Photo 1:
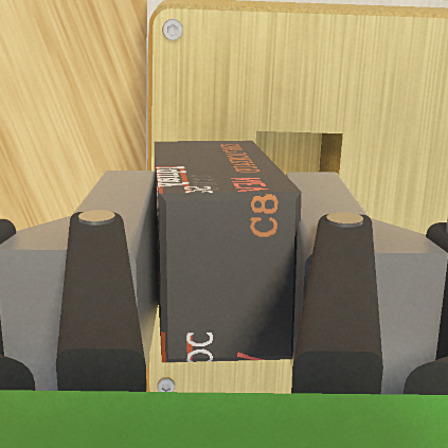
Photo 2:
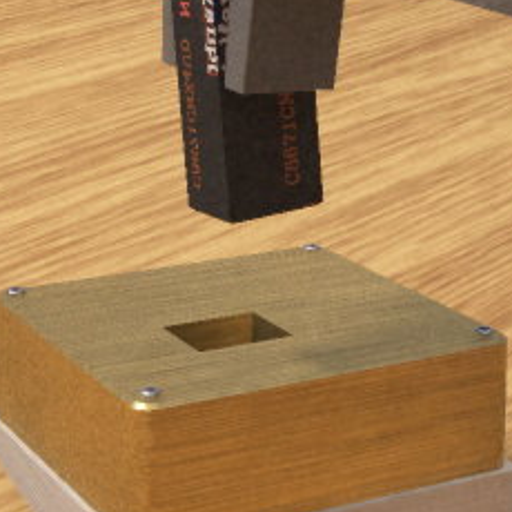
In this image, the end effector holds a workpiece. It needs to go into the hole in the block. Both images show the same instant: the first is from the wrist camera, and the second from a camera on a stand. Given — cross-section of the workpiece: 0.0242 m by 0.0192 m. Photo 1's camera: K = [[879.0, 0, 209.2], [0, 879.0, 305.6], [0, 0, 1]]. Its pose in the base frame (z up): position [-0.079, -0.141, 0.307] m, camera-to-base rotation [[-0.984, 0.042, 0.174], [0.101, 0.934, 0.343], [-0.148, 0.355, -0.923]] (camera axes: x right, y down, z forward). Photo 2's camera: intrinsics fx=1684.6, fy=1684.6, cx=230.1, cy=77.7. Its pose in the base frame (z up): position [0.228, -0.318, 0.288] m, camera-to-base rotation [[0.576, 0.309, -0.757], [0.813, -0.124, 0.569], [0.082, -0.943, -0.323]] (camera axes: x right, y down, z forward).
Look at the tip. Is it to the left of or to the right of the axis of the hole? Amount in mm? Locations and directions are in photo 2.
Right, 6.6 mm
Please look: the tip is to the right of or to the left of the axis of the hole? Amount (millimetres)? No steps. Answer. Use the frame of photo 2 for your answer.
Right, 6.6 mm
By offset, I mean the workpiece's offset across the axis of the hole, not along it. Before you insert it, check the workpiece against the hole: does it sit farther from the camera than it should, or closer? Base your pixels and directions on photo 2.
Closer
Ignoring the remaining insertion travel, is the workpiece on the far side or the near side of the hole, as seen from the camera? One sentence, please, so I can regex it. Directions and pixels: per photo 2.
It is on the near side.
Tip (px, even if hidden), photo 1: (203, 201)
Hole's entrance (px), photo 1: (295, 185)
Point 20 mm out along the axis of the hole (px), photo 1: (306, 206)
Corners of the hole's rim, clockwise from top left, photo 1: (256, 130), (342, 133), (333, 237), (250, 234)
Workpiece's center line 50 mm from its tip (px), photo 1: (225, 266)
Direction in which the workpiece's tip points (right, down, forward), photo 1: [-0.07, -0.30, 0.95]
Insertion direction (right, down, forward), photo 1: [-0.02, -0.36, 0.93]
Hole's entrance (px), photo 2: (227, 331)
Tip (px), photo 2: (255, 207)
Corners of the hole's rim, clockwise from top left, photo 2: (161, 327), (253, 312), (293, 335), (199, 352)
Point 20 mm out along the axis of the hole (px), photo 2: (227, 252)
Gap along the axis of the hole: 37.0 mm
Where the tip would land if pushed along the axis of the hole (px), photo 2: (255, 363)
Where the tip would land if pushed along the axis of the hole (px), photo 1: (200, 162)
